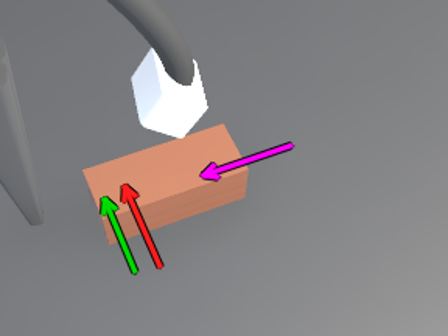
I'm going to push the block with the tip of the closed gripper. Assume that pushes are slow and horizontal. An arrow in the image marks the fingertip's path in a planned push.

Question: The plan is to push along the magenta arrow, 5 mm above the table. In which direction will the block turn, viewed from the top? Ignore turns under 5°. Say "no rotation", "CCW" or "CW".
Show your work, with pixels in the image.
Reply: The push goes from (290, 145) to (203, 175).
In the image, it goes mostly left.
The center of mass is at (166, 184). Projected to the push's height, it's at (166, 192).
The push's line passes through the center of mass.
Pushing left, through the center of mass, slides it with almost no turn.
Answer: no rotation
